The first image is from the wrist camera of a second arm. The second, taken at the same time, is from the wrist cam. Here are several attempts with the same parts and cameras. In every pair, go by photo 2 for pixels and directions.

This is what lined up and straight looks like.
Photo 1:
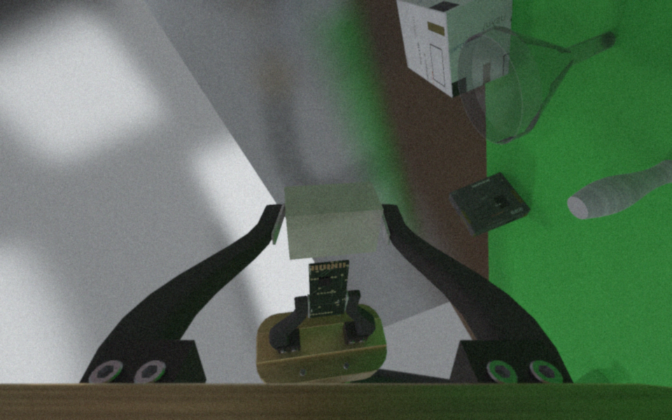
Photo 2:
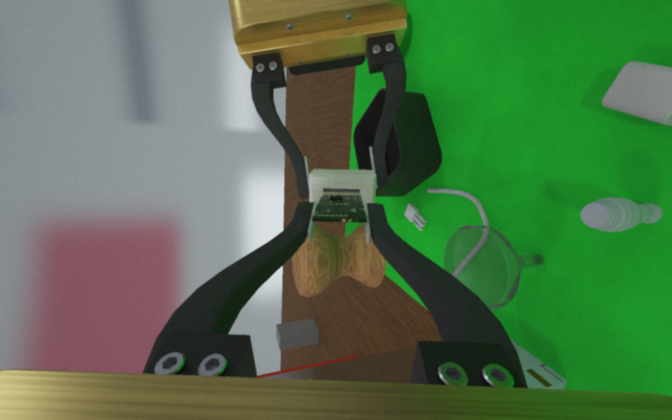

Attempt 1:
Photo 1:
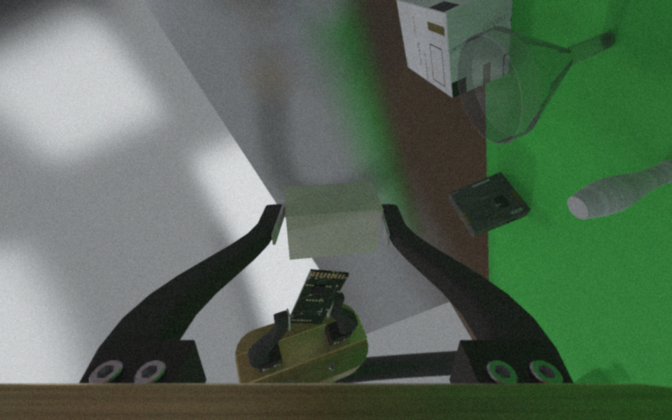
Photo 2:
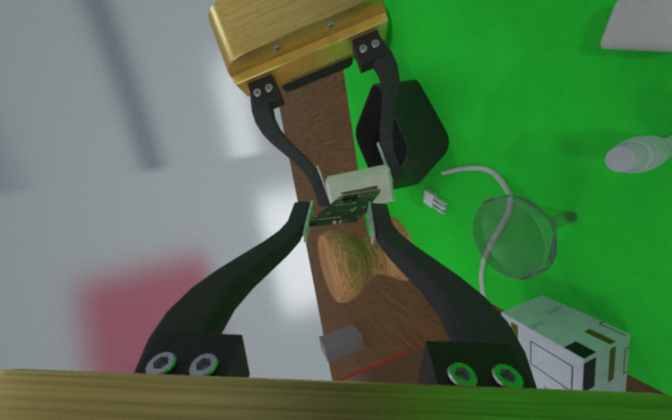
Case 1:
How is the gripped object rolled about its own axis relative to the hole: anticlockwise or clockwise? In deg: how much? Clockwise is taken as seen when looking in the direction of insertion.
0°

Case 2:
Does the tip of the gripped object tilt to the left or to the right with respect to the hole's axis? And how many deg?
17° right

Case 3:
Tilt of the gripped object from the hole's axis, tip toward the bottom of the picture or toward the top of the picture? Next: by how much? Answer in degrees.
4° up

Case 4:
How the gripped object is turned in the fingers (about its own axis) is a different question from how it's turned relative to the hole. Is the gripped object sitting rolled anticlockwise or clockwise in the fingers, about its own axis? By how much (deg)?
13° anticlockwise

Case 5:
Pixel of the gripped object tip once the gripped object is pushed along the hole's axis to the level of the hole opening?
(359, 187)

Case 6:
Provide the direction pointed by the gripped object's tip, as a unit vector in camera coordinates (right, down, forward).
[0.32, -0.29, 0.90]

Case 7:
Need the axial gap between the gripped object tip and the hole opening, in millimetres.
18.3

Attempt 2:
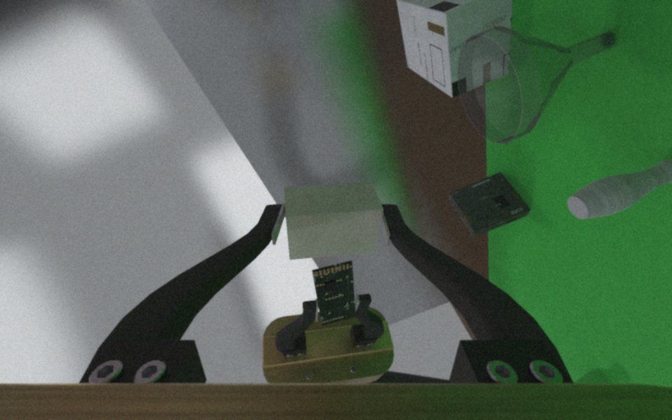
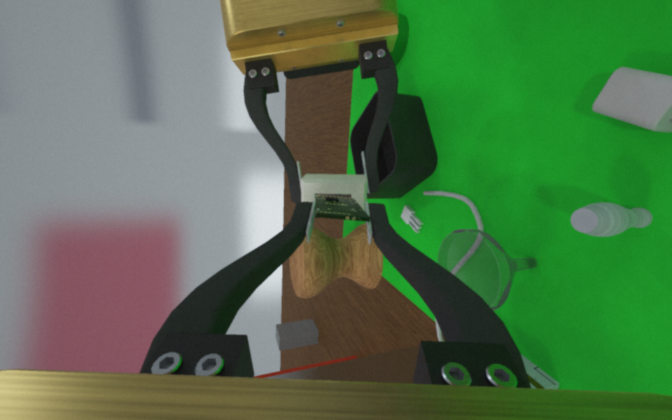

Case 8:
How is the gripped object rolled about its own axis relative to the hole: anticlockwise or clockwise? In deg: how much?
5° clockwise

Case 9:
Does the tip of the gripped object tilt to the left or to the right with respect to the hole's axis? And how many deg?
6° left

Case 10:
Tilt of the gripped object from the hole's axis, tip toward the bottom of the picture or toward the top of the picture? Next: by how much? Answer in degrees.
3° down

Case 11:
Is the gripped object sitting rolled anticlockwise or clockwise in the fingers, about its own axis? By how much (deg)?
5° clockwise

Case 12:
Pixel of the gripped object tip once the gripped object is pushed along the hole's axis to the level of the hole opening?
(335, 192)

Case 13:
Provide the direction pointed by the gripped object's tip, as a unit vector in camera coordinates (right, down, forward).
[-0.07, -0.19, 0.98]

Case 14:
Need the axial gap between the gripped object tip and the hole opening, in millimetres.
14.3

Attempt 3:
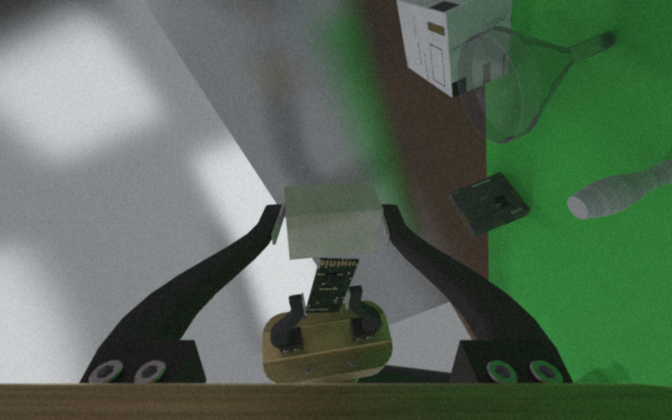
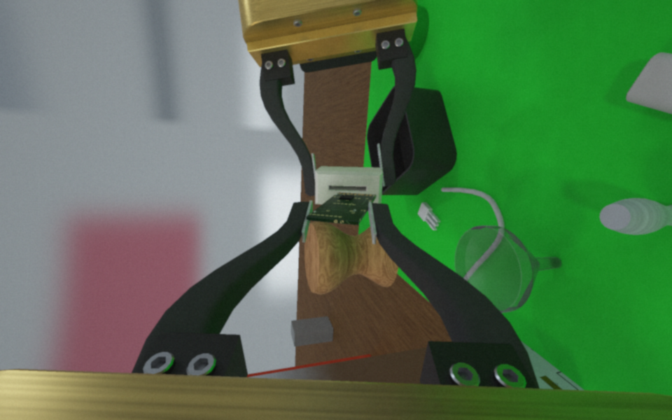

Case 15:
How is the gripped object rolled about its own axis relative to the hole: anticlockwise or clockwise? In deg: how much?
0°

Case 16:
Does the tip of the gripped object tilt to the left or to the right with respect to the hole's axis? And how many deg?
10° right

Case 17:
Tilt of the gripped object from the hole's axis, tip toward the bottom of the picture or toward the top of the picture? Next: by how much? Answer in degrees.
1° up

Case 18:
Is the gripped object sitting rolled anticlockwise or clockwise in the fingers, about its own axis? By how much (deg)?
0°

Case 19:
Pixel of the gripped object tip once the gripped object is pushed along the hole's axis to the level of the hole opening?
(357, 190)

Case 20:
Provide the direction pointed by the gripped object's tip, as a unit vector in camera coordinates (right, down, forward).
[0.26, -0.25, 0.93]

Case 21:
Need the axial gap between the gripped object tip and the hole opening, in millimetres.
13.2

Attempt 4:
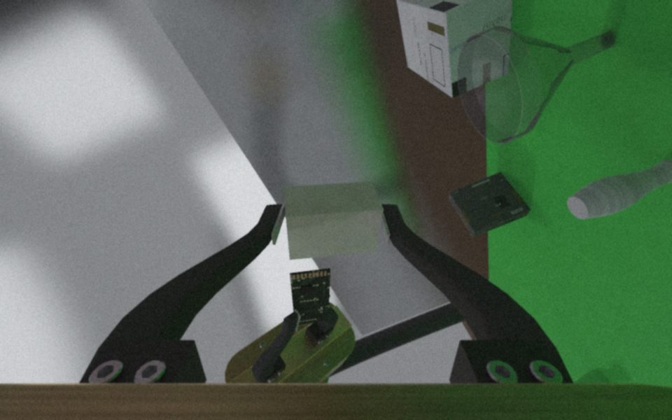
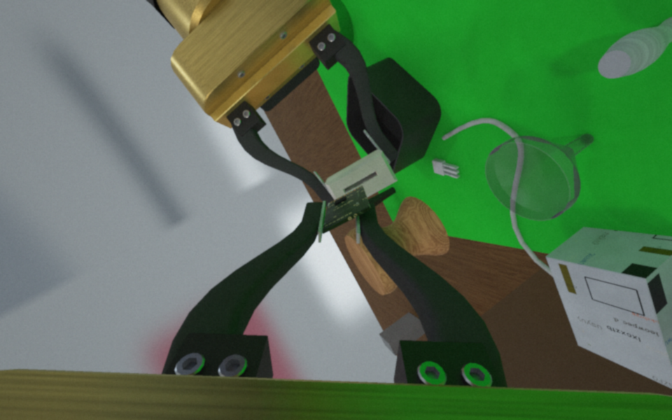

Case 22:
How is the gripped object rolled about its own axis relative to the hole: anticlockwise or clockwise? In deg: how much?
1° clockwise

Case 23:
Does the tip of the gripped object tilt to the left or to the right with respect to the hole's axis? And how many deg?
0°

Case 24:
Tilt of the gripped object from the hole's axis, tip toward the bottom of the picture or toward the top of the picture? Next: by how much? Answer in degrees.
0°

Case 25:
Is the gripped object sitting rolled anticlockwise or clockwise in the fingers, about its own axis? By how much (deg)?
29° anticlockwise

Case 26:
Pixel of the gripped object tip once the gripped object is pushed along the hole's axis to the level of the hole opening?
(345, 189)

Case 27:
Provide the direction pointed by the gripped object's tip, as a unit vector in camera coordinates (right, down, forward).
[0.03, -0.24, 0.97]

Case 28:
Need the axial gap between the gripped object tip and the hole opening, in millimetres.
18.5

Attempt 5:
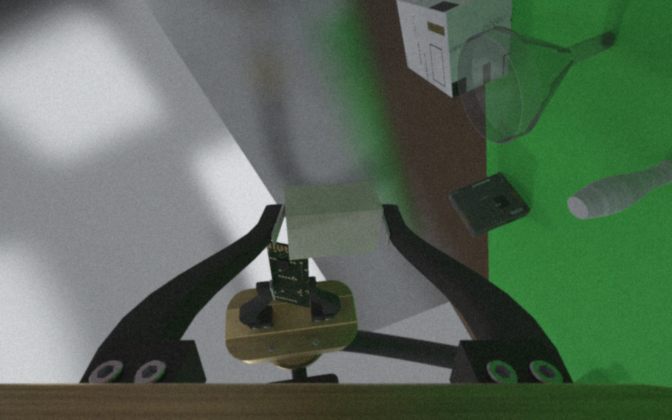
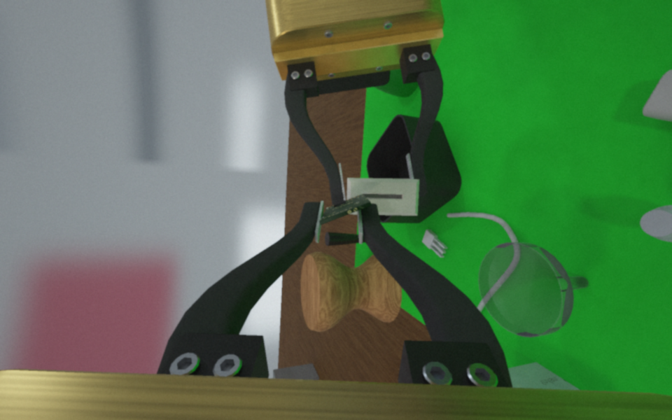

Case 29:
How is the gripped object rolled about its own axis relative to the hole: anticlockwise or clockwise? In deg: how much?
22° anticlockwise

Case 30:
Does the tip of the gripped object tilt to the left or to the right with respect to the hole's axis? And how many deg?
0°

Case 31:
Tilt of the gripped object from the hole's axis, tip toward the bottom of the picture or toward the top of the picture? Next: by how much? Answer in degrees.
0°

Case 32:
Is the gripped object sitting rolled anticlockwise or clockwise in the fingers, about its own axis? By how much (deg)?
22° anticlockwise

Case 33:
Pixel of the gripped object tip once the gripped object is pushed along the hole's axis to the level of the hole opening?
(345, 201)

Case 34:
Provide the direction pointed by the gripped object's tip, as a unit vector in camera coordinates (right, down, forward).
[0.03, -0.11, 0.99]

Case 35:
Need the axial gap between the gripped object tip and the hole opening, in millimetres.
1.9
